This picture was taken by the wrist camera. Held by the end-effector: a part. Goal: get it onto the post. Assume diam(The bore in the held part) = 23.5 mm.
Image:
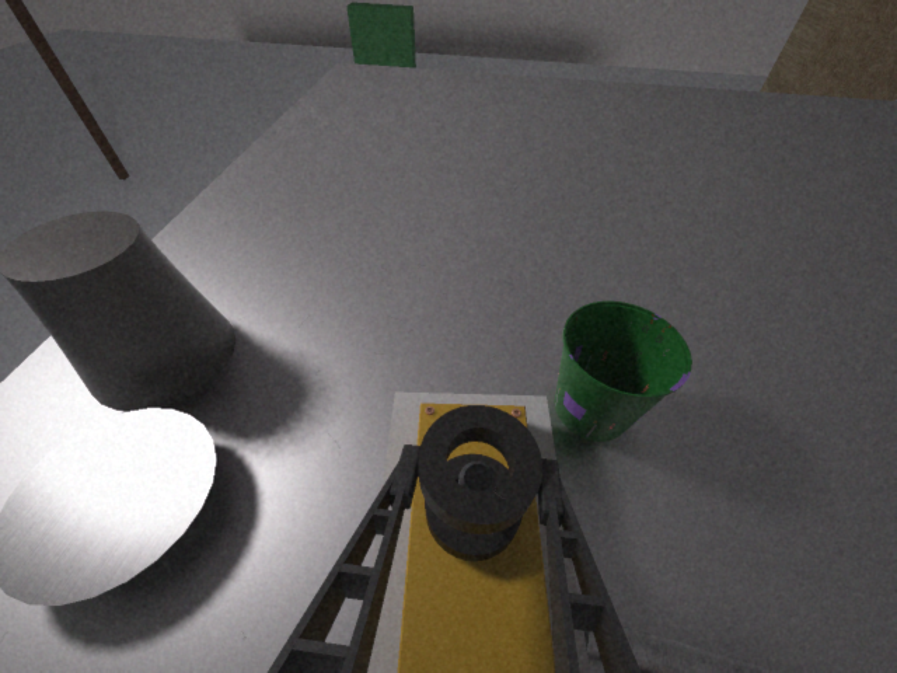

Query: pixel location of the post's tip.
(478, 477)
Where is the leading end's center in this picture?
(477, 471)
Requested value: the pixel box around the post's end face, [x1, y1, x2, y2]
[464, 464, 492, 491]
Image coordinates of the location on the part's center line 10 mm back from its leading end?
(480, 459)
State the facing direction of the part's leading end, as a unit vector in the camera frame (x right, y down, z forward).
[-0.07, 0.65, 0.75]
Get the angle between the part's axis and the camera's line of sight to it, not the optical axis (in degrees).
24 deg
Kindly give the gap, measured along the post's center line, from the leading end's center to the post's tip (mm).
9.2 mm
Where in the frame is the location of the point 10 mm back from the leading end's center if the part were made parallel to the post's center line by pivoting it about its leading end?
(479, 459)
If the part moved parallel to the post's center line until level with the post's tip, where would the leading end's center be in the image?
(475, 481)
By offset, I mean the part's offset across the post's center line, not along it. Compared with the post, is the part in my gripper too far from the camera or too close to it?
It's too close to the camera.
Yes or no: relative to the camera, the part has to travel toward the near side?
No
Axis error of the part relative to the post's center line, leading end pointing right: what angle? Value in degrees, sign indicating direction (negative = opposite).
-2
